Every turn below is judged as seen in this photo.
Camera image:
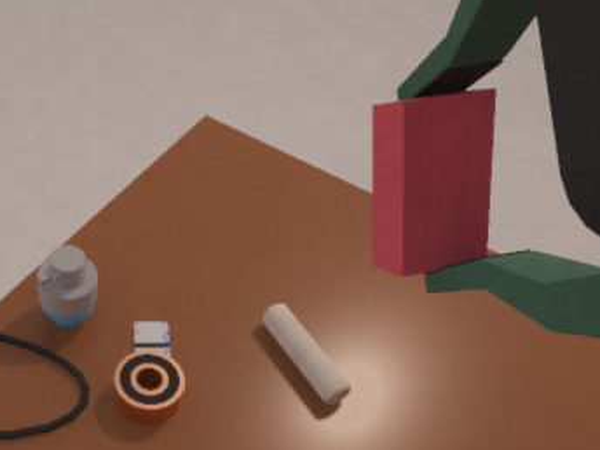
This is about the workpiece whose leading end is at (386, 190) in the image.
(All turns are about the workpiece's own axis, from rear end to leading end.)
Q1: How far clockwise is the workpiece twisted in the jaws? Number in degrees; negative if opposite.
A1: 19
